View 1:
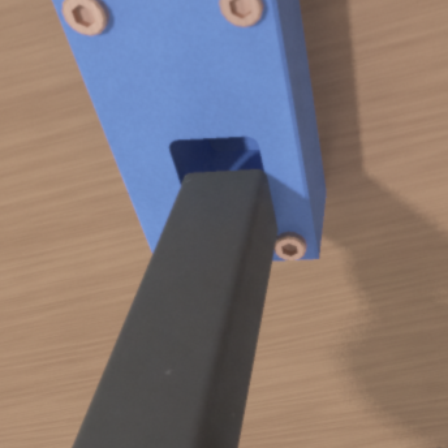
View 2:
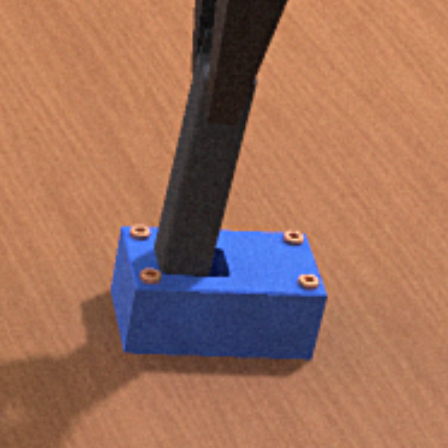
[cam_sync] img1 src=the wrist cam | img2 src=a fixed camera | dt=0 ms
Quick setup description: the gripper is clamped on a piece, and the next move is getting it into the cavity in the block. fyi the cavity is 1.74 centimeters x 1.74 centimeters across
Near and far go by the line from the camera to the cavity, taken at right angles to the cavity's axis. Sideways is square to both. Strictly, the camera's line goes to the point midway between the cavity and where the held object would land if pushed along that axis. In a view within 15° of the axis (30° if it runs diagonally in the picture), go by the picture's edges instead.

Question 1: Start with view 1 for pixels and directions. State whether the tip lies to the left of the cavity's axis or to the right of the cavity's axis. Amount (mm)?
right, 4 mm
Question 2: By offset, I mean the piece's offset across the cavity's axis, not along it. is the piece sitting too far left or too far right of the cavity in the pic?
too far right
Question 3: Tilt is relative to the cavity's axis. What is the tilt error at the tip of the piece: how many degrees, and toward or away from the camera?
2° away from the camera
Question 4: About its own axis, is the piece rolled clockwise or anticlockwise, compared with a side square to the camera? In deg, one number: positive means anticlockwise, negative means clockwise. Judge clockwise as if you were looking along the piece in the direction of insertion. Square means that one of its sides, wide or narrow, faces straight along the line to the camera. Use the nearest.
+24
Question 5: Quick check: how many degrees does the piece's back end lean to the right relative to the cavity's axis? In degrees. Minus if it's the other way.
0
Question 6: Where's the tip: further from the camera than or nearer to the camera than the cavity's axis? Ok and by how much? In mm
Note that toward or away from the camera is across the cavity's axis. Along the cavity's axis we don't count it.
further, 6 mm
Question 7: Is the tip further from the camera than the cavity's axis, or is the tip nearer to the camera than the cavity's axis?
further
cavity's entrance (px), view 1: x=221, y=176
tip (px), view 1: x=232, y=204
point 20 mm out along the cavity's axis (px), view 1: x=200, y=240
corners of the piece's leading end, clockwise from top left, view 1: x=182, y=172, x=266, y=167, x=279, y=234, x=202, y=238
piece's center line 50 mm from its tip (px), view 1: x=175, y=403
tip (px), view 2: x=181, y=261
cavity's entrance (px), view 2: x=200, y=261
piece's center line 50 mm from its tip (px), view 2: x=212, y=130
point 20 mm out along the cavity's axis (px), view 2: x=211, y=210
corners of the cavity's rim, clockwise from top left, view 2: x=170, y=246, x=222, y=247, x=231, y=277, x=178, y=275
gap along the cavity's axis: 1 mm
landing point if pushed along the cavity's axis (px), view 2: x=180, y=262
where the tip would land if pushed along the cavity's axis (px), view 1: x=233, y=203
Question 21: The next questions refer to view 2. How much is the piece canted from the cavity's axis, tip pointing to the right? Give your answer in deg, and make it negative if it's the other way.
-2
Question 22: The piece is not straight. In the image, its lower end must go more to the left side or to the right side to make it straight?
right
